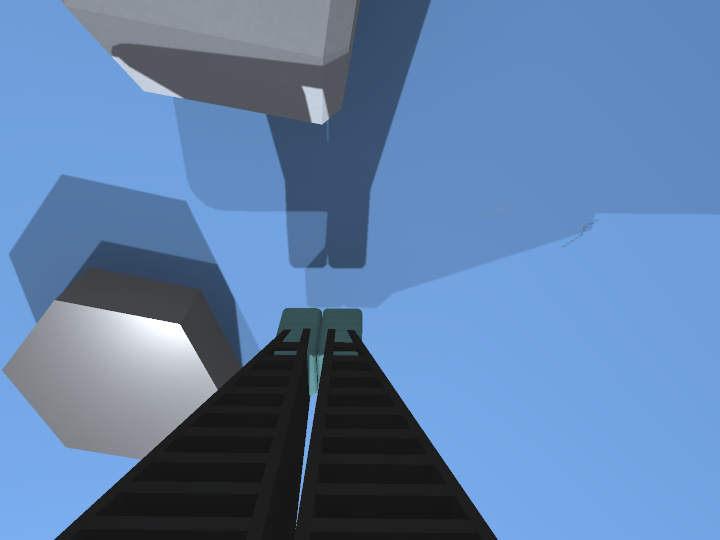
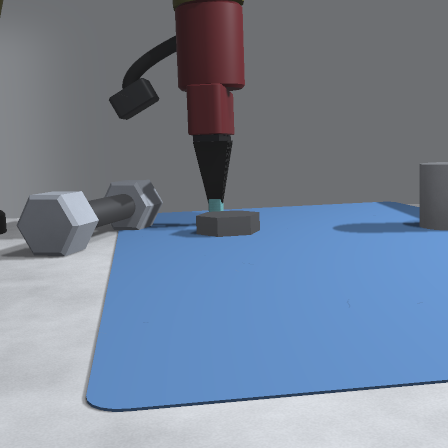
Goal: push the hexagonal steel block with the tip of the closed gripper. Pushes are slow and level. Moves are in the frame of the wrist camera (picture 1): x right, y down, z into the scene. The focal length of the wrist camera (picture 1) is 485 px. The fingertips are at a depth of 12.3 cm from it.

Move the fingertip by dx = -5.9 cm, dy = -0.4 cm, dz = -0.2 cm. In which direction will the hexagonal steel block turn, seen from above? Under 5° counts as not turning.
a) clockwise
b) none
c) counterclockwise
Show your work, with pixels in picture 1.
The push goes from (323, 328) to (87, 311).
In picture 1, it goes mostly left.
The center of mass is at (131, 370). Projected to the push's height, it's at (126, 377).
The push's line passes above the center of mass.
Pushing left, above the center of mass, turns it counterclockwise.
Answer: c

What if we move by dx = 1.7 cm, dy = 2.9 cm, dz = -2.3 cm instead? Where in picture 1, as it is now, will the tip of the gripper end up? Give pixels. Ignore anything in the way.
(397, 484)

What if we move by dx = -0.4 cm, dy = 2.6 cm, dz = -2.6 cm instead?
(293, 474)
